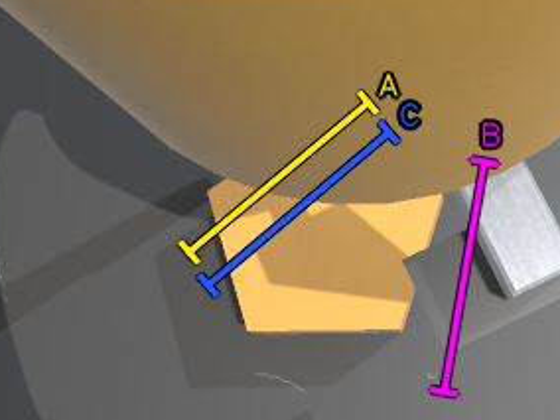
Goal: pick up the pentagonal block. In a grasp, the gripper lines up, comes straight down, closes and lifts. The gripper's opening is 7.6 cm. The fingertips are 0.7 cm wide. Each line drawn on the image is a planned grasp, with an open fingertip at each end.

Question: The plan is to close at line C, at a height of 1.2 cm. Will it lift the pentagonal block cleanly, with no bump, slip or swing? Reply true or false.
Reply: true
